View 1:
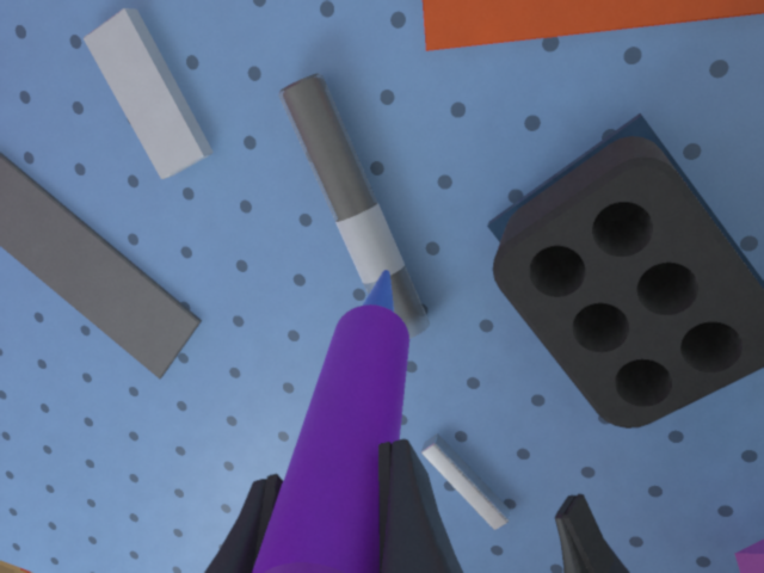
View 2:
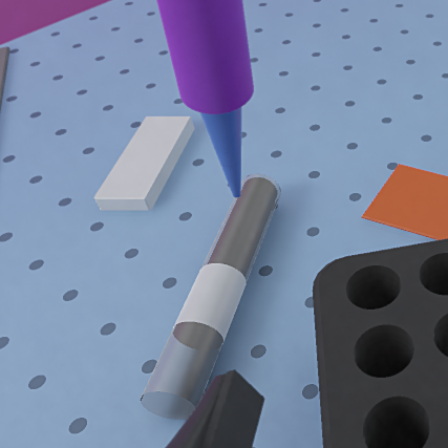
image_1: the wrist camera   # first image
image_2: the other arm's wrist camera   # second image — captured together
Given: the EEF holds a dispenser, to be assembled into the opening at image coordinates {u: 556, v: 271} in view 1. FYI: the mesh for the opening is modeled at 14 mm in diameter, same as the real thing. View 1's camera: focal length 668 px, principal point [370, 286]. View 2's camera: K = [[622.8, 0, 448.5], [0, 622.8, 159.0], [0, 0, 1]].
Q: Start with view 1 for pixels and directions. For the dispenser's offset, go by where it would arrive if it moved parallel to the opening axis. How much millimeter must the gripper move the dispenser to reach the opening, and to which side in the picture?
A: 39.4 mm to the right
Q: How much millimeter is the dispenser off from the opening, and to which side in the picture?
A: 39.4 mm to the left
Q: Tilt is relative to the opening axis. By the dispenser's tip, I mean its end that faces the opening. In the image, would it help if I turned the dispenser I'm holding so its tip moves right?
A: Yes
